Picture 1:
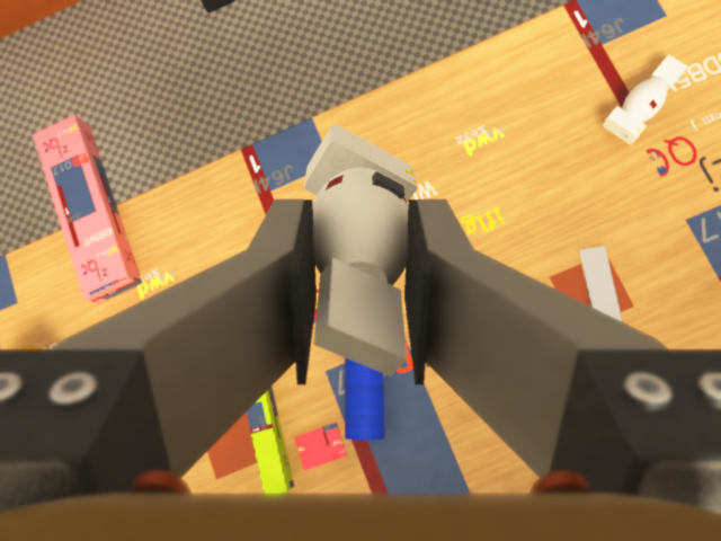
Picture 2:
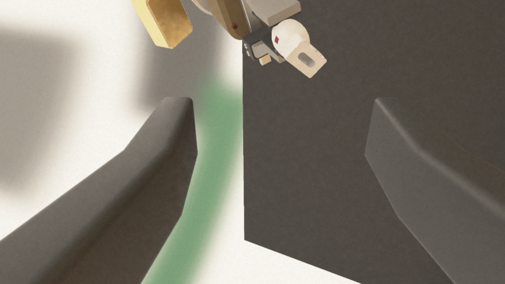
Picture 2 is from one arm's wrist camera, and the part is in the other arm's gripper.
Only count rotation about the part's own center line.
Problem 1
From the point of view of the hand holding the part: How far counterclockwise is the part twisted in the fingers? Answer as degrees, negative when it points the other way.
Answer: -31
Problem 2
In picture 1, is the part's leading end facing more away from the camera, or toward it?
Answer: away
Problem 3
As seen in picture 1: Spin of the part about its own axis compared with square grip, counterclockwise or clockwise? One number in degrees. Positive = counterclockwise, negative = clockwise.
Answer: -31
